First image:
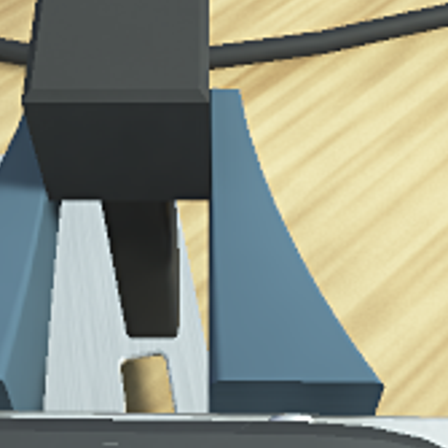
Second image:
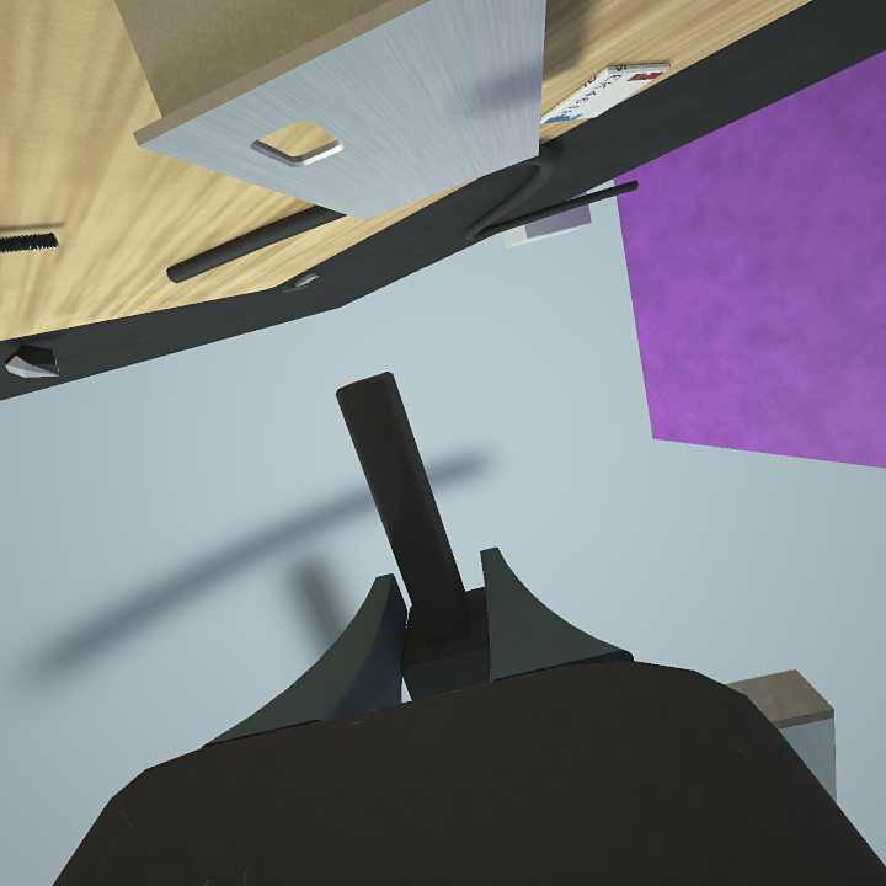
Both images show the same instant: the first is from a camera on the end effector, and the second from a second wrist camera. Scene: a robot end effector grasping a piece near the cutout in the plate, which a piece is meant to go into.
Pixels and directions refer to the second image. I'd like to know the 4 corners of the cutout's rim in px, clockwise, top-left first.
(249, 145), (304, 120), (344, 147), (297, 167)
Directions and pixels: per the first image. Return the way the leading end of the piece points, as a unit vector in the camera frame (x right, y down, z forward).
[0.02, 0.61, 0.79]
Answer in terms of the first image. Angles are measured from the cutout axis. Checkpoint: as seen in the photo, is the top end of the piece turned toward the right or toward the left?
left
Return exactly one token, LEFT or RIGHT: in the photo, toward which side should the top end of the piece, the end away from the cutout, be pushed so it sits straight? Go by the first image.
RIGHT
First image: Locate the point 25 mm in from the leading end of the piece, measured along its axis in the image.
(145, 233)
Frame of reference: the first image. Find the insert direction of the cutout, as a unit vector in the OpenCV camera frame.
[-0.01, 0.67, 0.74]
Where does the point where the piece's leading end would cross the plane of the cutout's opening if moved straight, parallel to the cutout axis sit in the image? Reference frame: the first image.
(158, 391)
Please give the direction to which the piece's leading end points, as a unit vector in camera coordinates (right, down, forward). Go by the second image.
[-0.30, -0.93, -0.21]
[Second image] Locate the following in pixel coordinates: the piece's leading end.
(364, 379)
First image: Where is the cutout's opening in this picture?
(147, 389)
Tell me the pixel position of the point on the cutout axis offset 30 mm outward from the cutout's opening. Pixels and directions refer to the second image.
(362, 332)
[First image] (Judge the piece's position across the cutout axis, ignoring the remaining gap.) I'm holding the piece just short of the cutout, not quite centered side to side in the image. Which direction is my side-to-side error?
Rightward.
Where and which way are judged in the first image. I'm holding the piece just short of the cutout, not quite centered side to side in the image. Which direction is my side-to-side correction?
Leftward.
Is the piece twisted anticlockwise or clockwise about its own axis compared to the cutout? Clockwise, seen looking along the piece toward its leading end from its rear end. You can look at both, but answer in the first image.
clockwise
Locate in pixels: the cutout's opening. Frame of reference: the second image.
(300, 146)
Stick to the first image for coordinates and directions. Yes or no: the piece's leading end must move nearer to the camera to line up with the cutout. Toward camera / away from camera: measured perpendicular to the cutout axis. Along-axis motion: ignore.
no
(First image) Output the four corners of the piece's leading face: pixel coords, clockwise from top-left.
(134, 266), (176, 266), (174, 336), (130, 336)
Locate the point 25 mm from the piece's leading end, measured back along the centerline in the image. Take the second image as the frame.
(407, 502)
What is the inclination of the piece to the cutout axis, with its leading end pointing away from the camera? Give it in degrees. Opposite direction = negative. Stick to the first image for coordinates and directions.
+4
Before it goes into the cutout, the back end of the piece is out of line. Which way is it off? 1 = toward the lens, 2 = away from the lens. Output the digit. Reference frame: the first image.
1
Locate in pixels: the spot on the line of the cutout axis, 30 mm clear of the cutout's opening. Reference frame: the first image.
(142, 319)
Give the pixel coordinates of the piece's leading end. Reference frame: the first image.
(153, 300)
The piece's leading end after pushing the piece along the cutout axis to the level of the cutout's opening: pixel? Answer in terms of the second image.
(286, 150)
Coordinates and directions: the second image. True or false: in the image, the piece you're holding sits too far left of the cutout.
True
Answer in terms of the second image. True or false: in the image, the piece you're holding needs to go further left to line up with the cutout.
False
